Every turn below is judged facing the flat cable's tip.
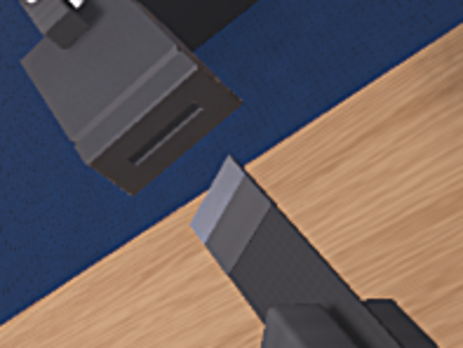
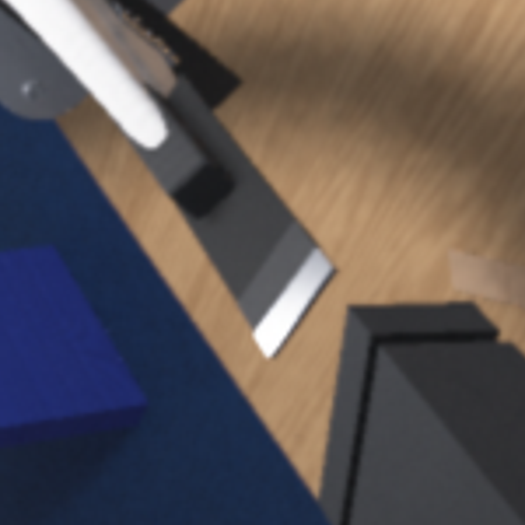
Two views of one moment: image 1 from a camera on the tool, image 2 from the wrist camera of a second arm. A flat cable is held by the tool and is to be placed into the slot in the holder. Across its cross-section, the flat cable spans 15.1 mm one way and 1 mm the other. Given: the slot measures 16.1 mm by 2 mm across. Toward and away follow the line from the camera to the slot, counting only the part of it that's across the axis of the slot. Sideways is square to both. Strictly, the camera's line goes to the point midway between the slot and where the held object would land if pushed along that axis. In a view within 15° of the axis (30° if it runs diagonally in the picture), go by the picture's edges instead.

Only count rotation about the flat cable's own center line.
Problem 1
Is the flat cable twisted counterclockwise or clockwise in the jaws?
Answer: Counterclockwise
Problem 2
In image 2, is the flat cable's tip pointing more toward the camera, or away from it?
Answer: Toward
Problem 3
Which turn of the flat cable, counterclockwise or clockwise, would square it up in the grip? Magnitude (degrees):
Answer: 17° clockwise
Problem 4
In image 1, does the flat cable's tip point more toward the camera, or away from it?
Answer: Away
